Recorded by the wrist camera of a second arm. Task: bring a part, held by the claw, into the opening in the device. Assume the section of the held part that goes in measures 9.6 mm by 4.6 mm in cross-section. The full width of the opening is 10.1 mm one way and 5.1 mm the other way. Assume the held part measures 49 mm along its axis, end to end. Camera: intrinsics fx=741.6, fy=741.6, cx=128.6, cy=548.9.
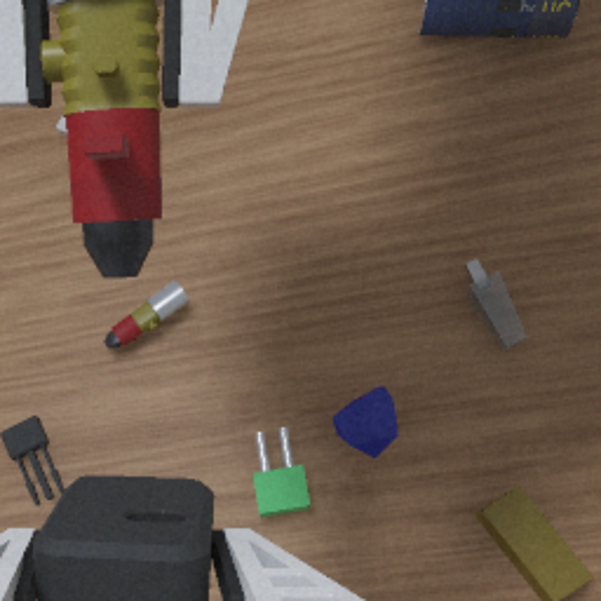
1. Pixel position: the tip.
(120, 277)
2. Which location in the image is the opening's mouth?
(155, 515)
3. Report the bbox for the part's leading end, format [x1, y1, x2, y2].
[103, 276, 137, 278]
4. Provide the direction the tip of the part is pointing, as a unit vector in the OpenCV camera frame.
[0.05, 0.92, 0.40]
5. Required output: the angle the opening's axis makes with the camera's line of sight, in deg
69°
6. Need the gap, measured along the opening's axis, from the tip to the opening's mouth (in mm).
39.1 mm
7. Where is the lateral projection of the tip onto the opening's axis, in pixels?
(158, 272)
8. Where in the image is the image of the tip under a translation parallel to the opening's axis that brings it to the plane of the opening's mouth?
(122, 537)
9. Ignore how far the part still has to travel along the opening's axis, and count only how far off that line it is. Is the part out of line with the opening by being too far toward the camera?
Yes
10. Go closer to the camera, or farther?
Farther.
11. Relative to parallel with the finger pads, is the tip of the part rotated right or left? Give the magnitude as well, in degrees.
right, 3°
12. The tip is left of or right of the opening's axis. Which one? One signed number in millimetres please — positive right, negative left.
-5.5
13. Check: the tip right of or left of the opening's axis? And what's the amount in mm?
left, 5.5 mm
